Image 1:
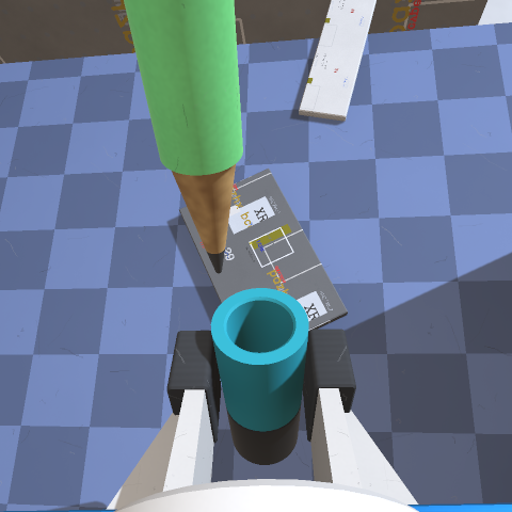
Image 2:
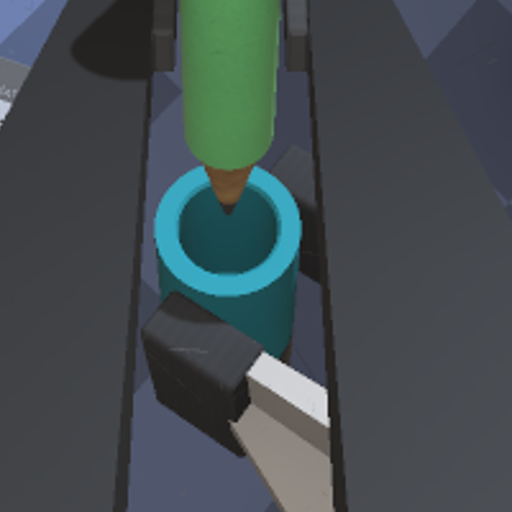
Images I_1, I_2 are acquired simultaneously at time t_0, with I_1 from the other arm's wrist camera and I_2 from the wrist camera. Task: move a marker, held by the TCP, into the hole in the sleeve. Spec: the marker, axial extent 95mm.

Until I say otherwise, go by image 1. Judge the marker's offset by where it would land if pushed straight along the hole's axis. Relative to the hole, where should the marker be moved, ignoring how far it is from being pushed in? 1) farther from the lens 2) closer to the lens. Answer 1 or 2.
1
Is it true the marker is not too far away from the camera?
Yes
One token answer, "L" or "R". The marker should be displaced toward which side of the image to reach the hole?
R
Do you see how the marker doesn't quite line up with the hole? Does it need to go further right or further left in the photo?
It needs to go further right.
